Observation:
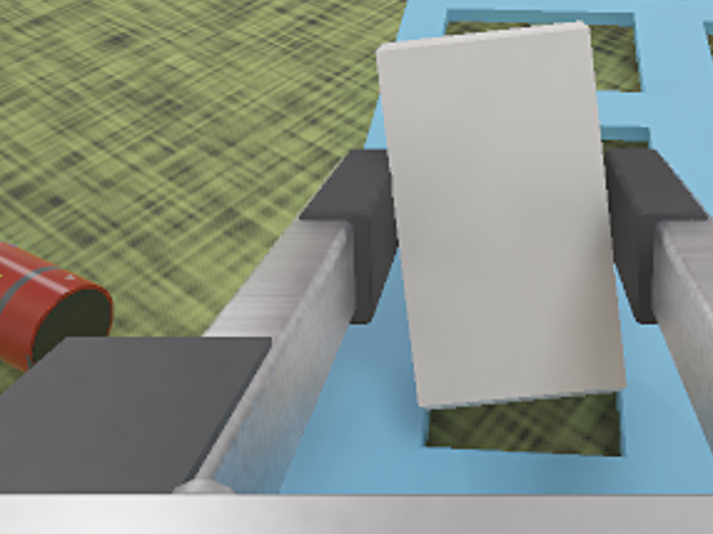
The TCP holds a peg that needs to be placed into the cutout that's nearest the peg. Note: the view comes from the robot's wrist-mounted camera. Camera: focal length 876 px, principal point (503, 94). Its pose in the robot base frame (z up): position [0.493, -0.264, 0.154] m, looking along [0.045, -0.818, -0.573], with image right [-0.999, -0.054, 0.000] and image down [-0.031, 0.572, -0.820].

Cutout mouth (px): (525, 387)
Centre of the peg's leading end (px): (523, 373)
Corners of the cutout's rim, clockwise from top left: (439, 327), (615, 335), (623, 455), (422, 445)
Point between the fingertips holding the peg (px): (503, 192)
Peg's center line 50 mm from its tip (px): (493, 102)
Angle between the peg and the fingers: 95°
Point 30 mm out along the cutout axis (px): (527, 276)
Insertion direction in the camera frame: [0.00, 0.82, 0.57]
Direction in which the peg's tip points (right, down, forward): [0.11, 0.99, 0.07]
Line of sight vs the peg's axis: 68°
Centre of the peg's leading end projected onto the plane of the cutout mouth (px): (523, 401)
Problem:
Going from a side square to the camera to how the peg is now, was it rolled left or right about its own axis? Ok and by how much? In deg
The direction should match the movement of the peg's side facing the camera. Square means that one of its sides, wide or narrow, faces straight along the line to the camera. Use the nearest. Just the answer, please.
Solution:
Left, 3°
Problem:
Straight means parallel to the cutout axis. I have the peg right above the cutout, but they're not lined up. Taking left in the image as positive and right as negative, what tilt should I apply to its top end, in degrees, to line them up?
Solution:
-7°
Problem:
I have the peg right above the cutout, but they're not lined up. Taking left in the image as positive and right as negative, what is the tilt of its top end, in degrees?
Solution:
7°
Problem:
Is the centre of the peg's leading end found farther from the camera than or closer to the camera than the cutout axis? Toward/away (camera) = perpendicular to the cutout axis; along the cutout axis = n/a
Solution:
Closer
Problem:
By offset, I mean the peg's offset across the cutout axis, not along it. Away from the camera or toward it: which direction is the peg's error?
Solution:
Toward the camera.
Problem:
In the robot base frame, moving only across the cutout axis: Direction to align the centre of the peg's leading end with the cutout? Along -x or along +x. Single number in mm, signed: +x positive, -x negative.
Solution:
-0.2
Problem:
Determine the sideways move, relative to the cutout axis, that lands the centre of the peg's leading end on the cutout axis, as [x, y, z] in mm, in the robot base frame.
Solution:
[-0.2, -3.1, 0.0]
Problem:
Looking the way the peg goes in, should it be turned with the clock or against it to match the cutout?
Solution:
With it
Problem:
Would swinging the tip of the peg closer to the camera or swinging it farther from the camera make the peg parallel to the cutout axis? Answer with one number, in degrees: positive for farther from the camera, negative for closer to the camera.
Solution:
31
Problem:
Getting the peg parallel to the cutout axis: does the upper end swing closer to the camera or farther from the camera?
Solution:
Closer
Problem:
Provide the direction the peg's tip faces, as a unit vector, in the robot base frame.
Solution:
[-0.14, 0.51, -0.85]
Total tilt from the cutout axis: 32°
